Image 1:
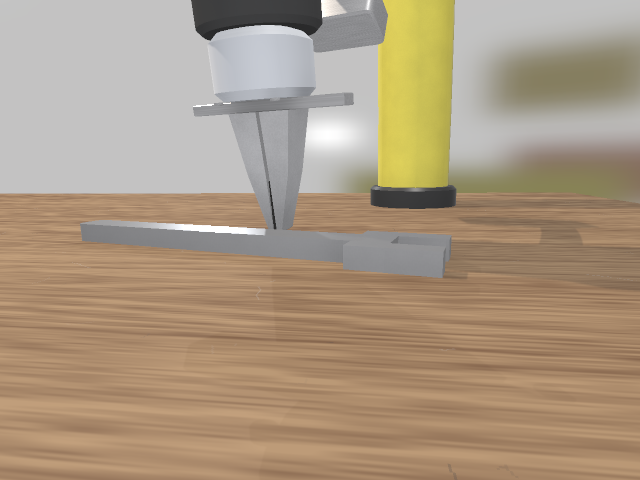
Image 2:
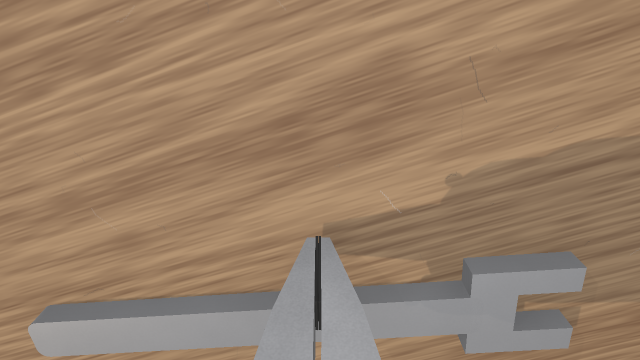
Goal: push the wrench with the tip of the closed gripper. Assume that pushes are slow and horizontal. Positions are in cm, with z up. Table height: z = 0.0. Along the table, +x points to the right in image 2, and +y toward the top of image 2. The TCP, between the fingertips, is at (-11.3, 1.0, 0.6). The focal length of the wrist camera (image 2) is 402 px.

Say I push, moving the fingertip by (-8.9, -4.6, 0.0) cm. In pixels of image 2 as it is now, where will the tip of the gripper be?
(107, 341)

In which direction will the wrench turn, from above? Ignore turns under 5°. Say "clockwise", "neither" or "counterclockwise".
counterclockwise

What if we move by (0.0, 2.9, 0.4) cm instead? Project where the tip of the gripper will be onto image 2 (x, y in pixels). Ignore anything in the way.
(318, 184)

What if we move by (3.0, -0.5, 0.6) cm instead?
(399, 270)

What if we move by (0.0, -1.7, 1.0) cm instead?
(318, 303)
